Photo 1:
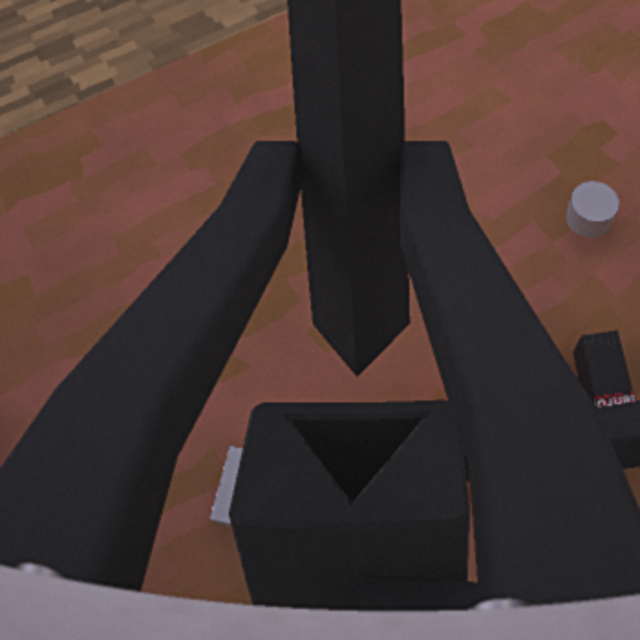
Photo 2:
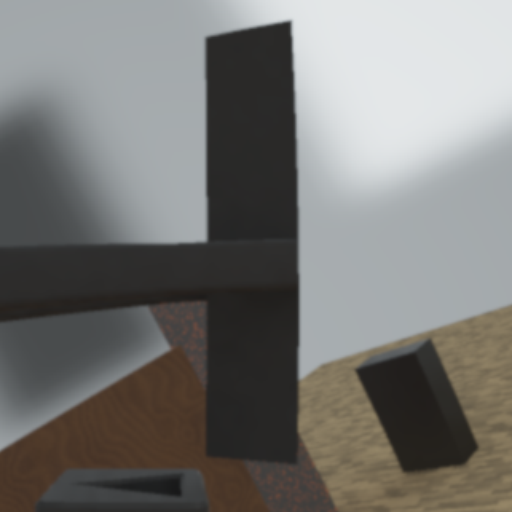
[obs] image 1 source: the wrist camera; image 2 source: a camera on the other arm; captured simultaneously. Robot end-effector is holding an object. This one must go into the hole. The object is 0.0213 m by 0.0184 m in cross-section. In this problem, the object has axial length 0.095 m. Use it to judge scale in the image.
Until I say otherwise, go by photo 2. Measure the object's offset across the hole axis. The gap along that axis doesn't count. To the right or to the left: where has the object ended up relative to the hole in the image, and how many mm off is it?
To the right, 25.1 mm
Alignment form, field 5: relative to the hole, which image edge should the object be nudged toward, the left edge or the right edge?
Left edge
